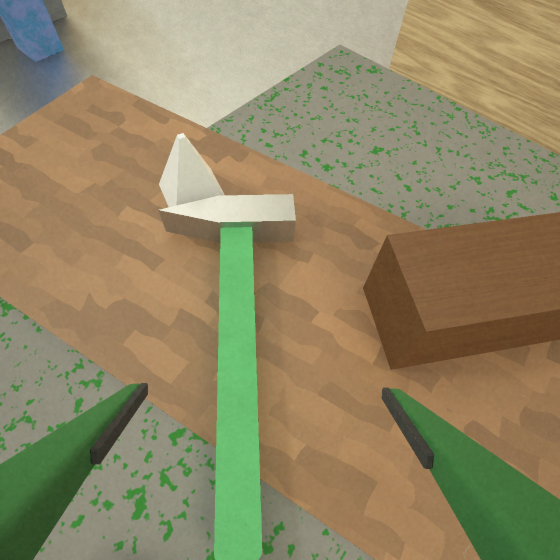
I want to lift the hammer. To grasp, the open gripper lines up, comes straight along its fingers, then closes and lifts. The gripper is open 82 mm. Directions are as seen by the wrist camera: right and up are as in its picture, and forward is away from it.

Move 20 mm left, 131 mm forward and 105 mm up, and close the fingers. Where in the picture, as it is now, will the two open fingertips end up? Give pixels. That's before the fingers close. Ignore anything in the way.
(184, 181) and (303, 185)

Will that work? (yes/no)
no
